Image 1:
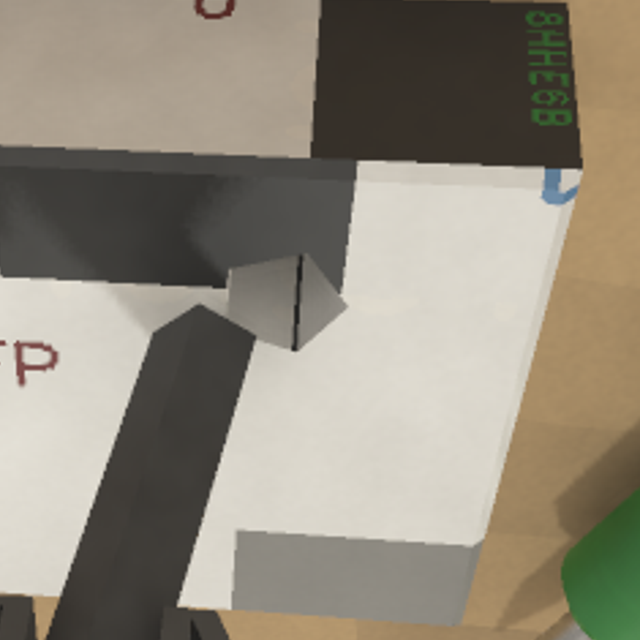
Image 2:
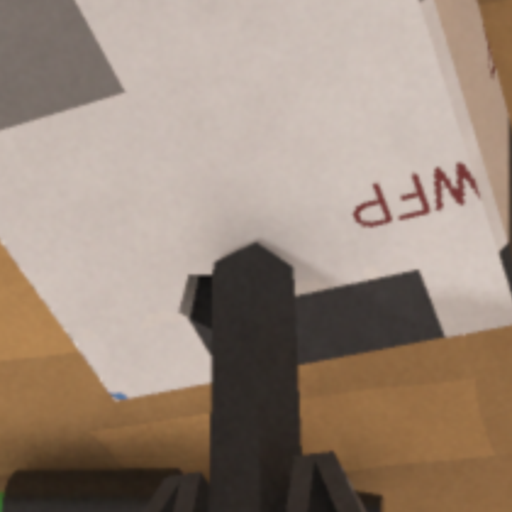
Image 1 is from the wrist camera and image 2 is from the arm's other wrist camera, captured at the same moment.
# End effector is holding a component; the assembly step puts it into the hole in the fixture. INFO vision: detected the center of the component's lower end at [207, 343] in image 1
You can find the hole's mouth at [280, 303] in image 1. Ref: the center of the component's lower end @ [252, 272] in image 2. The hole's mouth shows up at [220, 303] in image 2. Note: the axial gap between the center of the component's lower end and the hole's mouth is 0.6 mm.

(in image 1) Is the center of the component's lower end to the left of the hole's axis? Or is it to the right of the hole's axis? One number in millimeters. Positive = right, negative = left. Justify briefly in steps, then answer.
Tip at [207, 343], hole at [280, 303]
Gap along the axis ≈ 0.6 mm
Pushed straight in, it lands at [208, 337]
Its miss has a component of 68.9 px left
Scale that way ≈ 16.11 px/mm
Offset = 68.9 / 16.11 = 4.3 mm
So: -4.3
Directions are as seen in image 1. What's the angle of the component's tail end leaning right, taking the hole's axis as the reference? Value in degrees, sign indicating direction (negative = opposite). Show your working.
Tip at [207, 343]
20 mm back along its center line: [130, 583]
If it were straight, that would be at [179, 591]
The difference has a component of 49.7 px left
At about 17.88 px/mm, that's 49.7 / 17.88 = 2.8 mm
Its tail end leans asin(2.8 / 20) = 8° that way, so its tip points right
So: -8
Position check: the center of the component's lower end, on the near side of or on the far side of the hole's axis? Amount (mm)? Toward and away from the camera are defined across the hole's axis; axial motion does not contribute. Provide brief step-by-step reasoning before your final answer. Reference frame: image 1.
Image 1: tip at [207, 343], hole at [280, 303]
Image 2: tip at [252, 272], hole at [220, 303]
Let g be the gap along the axis, d the offset away from image 1's camera, and s the offset to the right in image 1
s ≈ -4.3 mm
In image 1 it looks 2.7 mm out along the axis: 0.66 g + 0.75 d + 0.02 s = 2.7
In image 2 it looks -3.0 mm out along the axis: 0.71 g - 0.61 d + 0.35 s = -3.0
Solving: g = 0.6 mm, d = 3.2 mm
So: Far side, 3.2 mm
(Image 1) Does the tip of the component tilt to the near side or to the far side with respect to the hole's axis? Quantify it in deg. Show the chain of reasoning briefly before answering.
If it were straight, the component would be seen about 43° from end-on
It's seen about 43° from end-on
Its tail end leans 43 - 43 = 0°
So: 0°
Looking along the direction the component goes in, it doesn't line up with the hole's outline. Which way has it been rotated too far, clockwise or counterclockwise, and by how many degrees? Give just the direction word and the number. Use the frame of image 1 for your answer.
counterclockwise 27
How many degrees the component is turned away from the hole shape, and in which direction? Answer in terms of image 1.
27° counterclockwise
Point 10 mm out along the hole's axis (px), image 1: [272, 420]
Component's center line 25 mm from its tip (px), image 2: [255, 508]
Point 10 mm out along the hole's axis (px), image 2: [203, 390]
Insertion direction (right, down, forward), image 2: [0.13, -0.82, 0.56]
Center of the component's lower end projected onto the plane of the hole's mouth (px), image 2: [253, 267]
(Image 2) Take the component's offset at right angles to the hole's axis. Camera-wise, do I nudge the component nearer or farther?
farther
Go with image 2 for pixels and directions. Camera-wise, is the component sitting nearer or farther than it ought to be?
nearer
